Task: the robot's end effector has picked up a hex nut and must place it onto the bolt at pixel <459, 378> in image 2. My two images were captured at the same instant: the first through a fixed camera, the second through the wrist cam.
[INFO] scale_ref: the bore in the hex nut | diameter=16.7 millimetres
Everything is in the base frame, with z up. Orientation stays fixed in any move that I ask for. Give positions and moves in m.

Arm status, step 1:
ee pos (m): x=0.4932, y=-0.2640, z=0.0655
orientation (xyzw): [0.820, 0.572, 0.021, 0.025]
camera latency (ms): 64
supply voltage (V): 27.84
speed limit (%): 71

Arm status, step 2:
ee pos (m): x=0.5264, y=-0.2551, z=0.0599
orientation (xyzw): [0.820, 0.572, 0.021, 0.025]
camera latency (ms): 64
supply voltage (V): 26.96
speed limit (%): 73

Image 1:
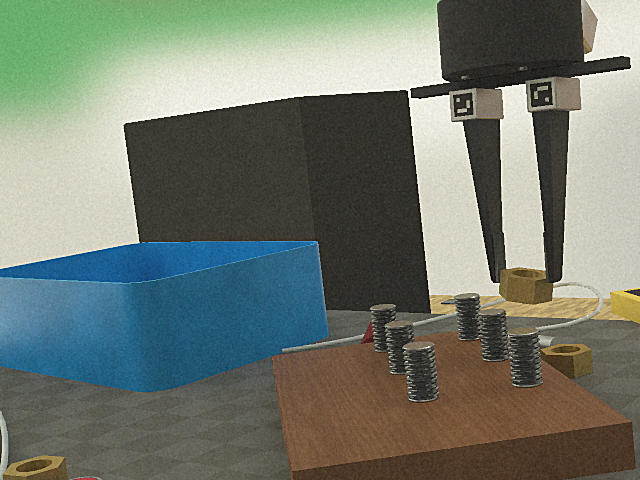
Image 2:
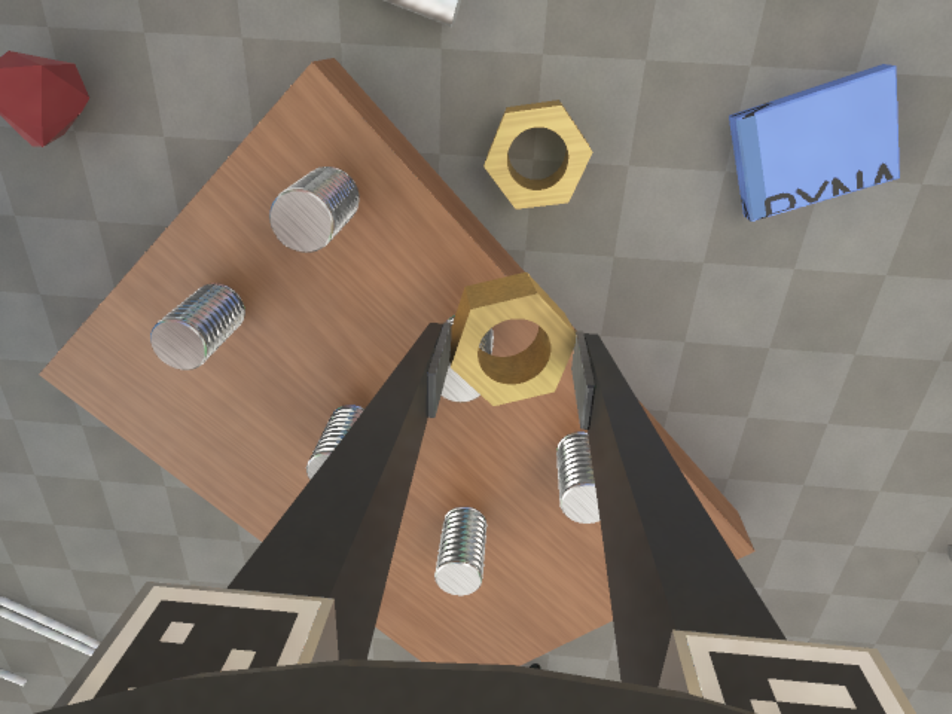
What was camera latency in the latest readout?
64 ms
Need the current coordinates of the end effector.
x=0.5264, y=-0.2551, z=0.0599
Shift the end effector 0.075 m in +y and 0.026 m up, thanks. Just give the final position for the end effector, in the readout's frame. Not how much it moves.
x=0.5264, y=-0.1801, z=0.0859
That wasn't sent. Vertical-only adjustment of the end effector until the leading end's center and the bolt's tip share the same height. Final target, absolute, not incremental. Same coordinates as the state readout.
x=0.5264, y=-0.2551, z=0.0559
